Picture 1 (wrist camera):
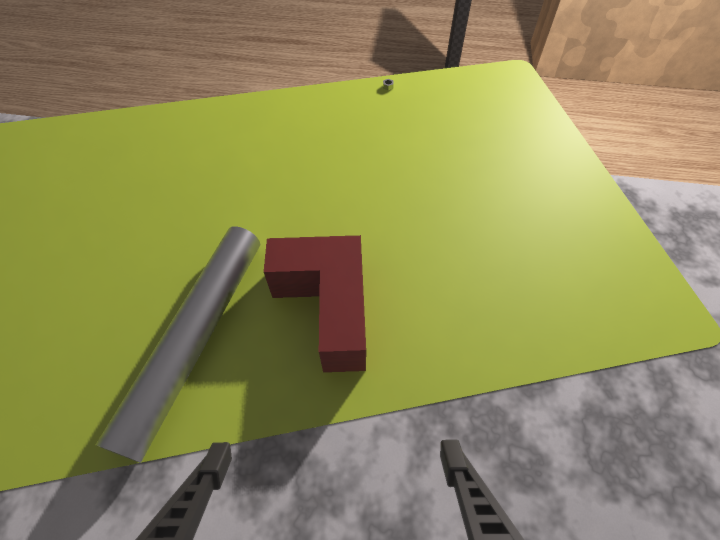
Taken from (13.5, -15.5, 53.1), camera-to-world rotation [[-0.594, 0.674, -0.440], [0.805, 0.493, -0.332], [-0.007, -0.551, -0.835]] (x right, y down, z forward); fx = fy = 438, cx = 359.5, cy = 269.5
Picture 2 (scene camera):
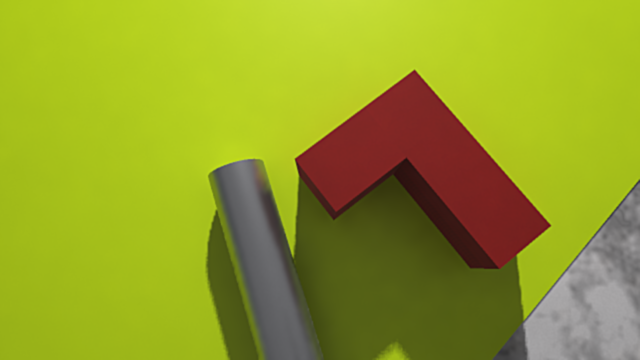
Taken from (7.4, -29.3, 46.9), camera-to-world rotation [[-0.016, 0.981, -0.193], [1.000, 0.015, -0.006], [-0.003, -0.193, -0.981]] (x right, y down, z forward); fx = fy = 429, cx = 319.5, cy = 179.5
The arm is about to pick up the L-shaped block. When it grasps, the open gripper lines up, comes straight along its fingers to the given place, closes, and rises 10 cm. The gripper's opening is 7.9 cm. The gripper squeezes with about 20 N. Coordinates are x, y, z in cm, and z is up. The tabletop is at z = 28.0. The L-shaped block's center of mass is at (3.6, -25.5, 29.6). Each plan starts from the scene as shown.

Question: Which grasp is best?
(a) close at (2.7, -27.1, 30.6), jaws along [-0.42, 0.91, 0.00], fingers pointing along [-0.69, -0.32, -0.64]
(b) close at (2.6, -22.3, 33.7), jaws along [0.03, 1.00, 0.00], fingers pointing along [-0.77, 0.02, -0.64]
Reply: (a)
